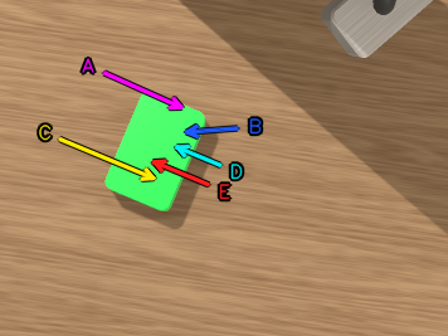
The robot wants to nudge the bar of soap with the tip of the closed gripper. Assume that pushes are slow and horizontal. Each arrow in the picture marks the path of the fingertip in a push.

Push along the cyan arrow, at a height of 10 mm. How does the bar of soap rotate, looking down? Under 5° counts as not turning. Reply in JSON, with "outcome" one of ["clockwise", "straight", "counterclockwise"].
{"outcome": "counterclockwise"}
